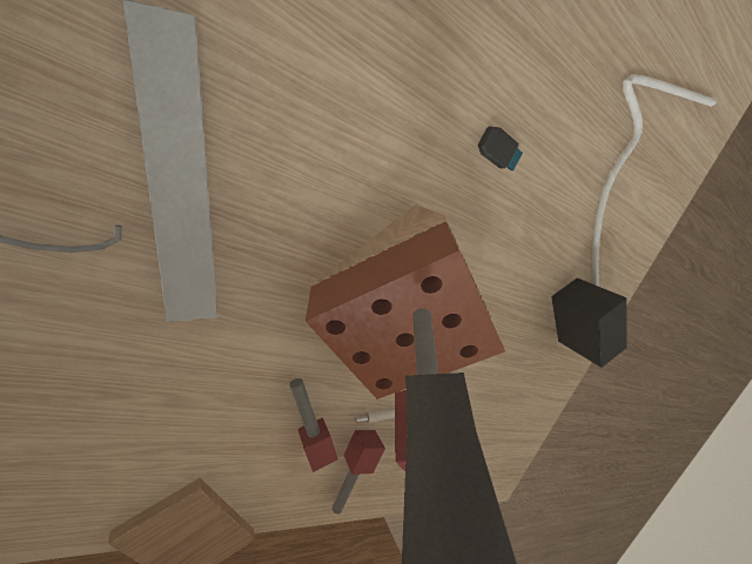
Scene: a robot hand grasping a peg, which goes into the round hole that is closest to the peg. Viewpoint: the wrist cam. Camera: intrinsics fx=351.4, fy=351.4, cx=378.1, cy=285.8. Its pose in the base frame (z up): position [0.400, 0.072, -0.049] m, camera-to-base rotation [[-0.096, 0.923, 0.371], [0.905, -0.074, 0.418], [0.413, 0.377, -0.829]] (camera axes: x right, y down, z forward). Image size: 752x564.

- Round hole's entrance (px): (431, 285)
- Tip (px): (421, 315)
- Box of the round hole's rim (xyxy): [420, 276, 442, 293]
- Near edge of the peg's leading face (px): (420, 308)
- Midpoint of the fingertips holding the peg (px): (435, 405)
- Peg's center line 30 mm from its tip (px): (426, 359)
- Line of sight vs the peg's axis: 42 deg
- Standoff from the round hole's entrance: 1.86 cm
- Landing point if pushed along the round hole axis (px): (416, 293)
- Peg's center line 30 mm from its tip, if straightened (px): (432, 359)
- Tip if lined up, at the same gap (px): (437, 306)
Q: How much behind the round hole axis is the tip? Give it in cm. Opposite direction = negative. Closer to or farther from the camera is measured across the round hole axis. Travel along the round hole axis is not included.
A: 0.30
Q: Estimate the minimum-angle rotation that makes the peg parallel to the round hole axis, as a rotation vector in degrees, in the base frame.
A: [-5, -1, 1]
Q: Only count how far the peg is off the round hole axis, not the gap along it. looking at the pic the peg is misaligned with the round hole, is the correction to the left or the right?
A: to the right
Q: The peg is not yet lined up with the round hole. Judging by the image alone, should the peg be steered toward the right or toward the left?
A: Toward the right
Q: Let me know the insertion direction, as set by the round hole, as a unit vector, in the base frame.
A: [-0.25, 0.33, -0.91]
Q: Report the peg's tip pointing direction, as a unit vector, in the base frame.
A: [-0.27, 0.41, -0.87]
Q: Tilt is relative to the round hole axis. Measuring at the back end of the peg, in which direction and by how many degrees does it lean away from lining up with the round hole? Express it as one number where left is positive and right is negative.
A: +5°
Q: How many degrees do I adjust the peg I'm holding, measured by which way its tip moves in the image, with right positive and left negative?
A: -5°
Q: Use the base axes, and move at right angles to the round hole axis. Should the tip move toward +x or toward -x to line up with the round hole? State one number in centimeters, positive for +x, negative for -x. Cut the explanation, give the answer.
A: -0.59
